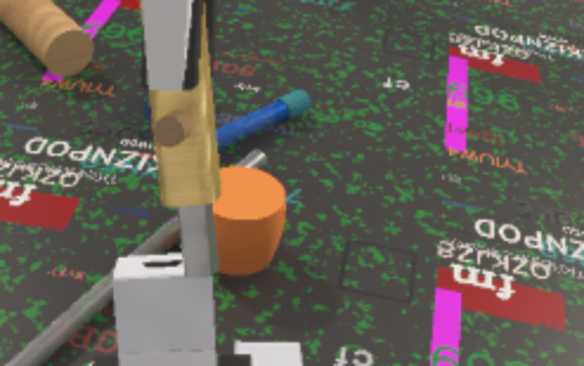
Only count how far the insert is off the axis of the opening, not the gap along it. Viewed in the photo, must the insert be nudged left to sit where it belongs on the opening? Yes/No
Yes
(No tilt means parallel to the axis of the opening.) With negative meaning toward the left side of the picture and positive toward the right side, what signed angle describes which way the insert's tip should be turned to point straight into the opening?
-3°
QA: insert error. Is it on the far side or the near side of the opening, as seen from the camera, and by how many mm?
Near side, 10 mm
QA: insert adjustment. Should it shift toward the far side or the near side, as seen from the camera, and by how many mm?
Far side, 10 mm
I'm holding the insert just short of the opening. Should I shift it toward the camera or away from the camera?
I should shift it away from the camera.
